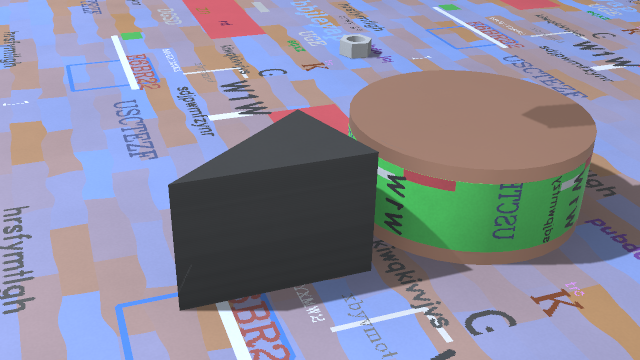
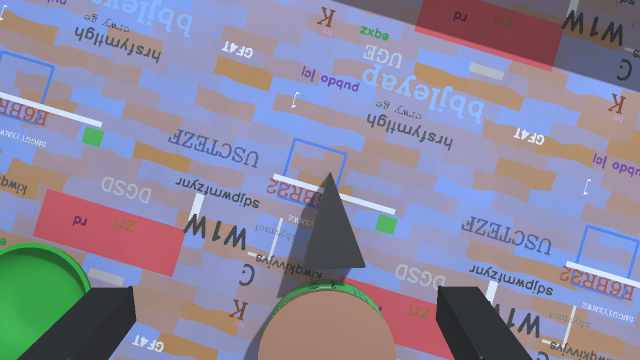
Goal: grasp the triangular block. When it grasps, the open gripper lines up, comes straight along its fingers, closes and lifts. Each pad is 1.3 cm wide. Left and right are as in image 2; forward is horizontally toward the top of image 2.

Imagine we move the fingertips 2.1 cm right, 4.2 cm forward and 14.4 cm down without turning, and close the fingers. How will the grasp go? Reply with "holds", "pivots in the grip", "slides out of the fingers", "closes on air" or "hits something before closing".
holds

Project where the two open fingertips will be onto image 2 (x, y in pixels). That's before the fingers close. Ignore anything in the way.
[259, 181] and [407, 180]

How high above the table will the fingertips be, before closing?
1.6 cm

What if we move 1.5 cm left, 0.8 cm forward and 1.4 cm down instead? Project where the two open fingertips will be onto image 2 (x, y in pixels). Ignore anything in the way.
[108, 271] and [383, 271]

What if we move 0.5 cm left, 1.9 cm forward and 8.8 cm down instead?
[195, 223] and [380, 223]

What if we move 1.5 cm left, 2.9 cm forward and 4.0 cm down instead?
[138, 208] and [373, 208]

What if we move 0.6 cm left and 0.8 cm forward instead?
[115, 279] and [416, 278]

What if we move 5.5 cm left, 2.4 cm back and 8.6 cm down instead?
[97, 306] and [286, 305]
